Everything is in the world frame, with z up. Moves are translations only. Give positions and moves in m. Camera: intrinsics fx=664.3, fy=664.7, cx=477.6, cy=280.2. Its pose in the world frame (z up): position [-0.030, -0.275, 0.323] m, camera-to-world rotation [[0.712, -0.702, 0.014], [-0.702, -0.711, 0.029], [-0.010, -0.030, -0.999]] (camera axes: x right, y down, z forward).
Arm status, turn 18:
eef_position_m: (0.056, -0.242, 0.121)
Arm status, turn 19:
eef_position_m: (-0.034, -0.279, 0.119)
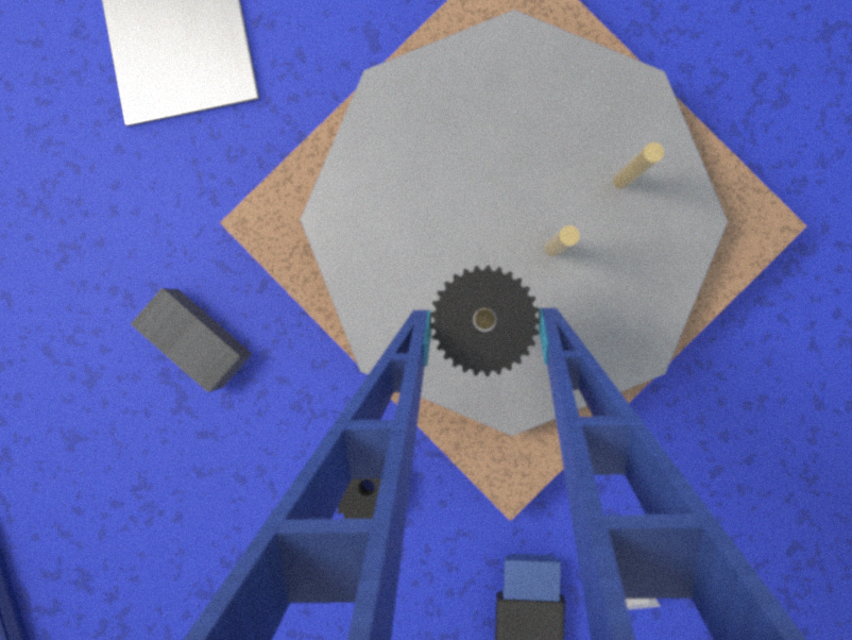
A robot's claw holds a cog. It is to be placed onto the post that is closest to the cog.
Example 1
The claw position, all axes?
(-0.034, -0.279, 0.119)
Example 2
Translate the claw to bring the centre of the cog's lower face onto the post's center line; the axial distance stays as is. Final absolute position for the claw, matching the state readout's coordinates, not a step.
(-0.034, -0.279, 0.119)
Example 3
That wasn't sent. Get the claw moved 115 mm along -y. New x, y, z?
(-0.034, -0.394, 0.119)
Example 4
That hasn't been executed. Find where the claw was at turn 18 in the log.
(0.056, -0.242, 0.121)
